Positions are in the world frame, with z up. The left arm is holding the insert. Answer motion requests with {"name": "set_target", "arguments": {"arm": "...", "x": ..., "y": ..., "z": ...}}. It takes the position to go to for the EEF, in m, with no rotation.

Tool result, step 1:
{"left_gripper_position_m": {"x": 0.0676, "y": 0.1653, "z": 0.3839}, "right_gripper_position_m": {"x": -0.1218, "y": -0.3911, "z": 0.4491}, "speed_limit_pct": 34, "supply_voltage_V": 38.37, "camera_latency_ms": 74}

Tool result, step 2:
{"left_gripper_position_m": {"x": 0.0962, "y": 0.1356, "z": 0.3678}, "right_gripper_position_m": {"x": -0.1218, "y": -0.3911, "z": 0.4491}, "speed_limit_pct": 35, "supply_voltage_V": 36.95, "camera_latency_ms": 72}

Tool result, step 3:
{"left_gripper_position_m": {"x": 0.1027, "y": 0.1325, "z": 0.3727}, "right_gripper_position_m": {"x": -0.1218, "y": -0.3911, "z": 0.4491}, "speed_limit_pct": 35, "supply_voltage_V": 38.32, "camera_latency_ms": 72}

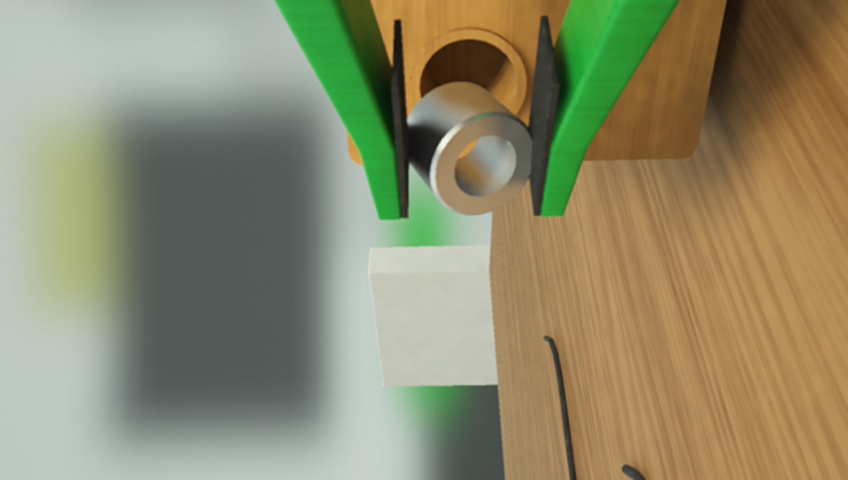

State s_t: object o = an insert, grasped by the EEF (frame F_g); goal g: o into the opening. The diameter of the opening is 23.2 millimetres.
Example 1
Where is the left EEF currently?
{"x": 0.1027, "y": 0.1325, "z": 0.3727}

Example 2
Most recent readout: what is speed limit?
35%
